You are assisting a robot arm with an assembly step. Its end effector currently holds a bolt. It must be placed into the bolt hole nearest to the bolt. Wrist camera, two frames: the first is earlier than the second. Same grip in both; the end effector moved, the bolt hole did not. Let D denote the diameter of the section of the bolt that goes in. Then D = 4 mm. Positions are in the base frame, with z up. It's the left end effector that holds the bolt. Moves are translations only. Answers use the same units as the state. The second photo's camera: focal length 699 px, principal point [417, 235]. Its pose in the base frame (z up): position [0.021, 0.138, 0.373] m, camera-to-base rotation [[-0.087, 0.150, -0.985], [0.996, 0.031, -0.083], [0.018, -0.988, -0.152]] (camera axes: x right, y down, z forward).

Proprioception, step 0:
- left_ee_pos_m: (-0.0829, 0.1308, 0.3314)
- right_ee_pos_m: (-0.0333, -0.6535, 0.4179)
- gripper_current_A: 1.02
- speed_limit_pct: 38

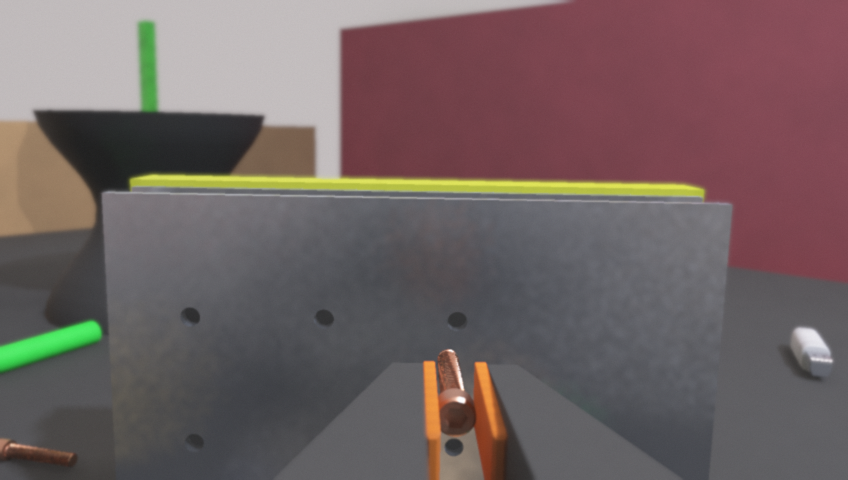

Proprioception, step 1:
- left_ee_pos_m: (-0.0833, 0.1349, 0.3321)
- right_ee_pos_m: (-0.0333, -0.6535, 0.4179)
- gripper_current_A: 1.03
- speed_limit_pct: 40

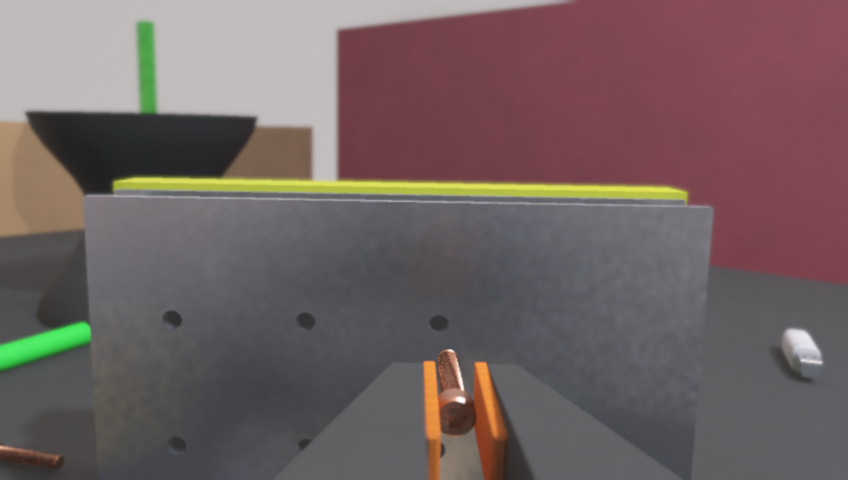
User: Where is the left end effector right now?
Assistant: (-0.0833, 0.1349, 0.3321)
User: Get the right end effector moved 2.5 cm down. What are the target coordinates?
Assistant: (-0.0333, -0.6535, 0.3929)
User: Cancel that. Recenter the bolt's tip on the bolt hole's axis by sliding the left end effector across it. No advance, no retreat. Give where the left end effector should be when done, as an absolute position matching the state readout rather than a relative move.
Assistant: (-0.0832, 0.1341, 0.3314)
